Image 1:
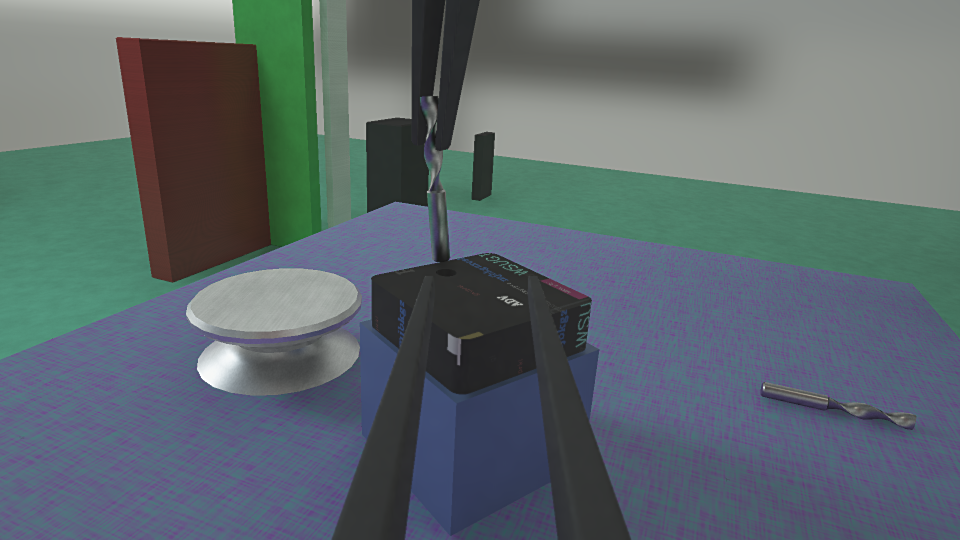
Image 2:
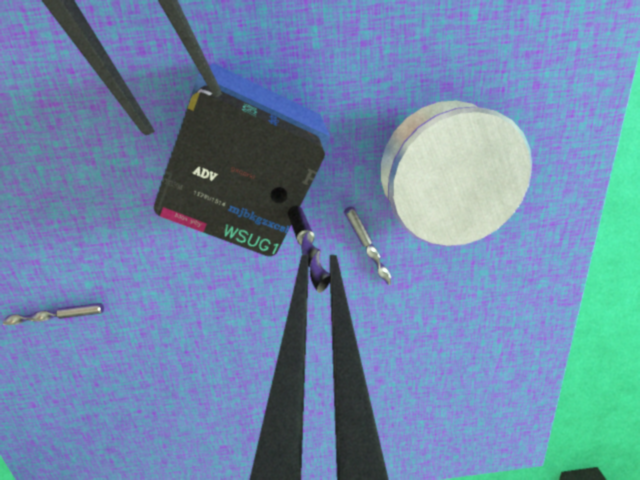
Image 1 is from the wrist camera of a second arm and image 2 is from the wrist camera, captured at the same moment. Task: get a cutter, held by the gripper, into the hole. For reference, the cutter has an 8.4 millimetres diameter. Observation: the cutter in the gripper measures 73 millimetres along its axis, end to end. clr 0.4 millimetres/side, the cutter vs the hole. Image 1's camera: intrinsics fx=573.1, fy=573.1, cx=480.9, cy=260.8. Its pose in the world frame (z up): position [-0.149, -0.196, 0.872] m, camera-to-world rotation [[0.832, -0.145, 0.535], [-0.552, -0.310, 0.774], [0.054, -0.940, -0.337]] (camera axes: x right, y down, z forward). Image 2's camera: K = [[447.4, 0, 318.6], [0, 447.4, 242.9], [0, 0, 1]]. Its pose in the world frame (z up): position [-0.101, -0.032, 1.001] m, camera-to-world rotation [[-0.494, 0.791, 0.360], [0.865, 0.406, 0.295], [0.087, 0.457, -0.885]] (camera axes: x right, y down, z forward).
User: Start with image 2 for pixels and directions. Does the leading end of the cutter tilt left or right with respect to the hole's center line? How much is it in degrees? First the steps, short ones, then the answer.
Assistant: Leading end at (295, 212)
50 mm back along its center line: (312, 256)
If it were straight, that would be at (300, 258)
The difference has a component of 13.0 px right
At about 2.32 px/mm, that's 13.0 / 2.32 = 5.6 mm
Its tail end leans asin(5.6 / 50) = 6° that way, so its leading end points left
So: 6° left
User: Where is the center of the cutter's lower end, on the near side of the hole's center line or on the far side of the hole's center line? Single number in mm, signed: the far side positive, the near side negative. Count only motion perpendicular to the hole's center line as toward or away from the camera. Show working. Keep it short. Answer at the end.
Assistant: Image 2: leading end at (295, 212), hole at (279, 195)
Image 1: leading end at (441, 260), hole at (446, 272)
Let g be the gap along the axis, d the offset away from image 2's camera, and s the offset to the right in image 2
s ≈ 7.9 mm
In image 2 it looks 9.1 mm out along the axis: 0.36 g + 0.93 d - 0.04 s = 9.1
In image 1 it looks 5.7 mm out along the axis: 0.93 g + 0.32 d + 0.17 s = 5.7
Solving: g = 1.4 mm, d = 9.6 mm
So: 9.6
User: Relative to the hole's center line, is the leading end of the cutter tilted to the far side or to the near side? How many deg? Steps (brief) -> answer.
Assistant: Leading end at (295, 212)
50 mm back along its center line: (312, 256)
If it were straight, that would be at (300, 258)
The difference has a component of 0.4 px to the near side
At about 2.02 px/mm, that's 0.4 / 2.02 = 0.2 mm
Its tail end leans asin(0.2 / 50) = 0° that way
So: 0°
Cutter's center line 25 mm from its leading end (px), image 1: (437, 206)
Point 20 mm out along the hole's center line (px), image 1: (447, 229)
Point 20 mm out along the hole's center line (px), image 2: (279, 210)
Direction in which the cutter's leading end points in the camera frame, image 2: [-0.20, -0.44, 0.87]
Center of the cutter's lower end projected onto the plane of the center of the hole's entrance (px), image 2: (295, 211)
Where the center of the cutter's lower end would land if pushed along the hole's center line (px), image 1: (441, 263)
